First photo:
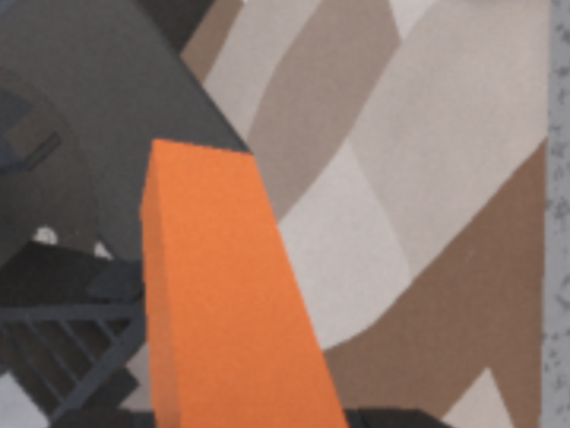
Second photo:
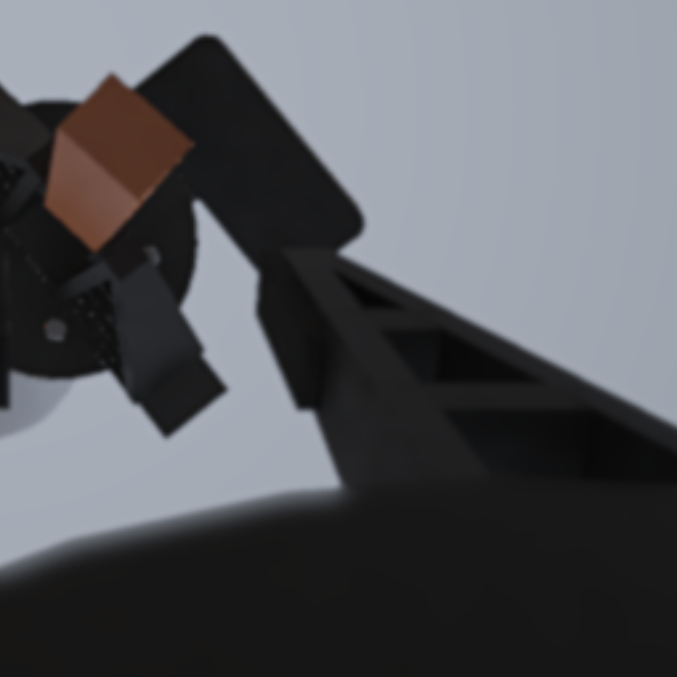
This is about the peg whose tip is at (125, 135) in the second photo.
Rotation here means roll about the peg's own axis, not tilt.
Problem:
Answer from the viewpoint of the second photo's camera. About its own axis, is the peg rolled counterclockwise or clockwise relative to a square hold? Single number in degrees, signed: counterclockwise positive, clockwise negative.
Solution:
9
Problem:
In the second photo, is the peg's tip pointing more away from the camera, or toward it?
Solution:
Toward
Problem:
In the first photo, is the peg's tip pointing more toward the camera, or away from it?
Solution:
Away
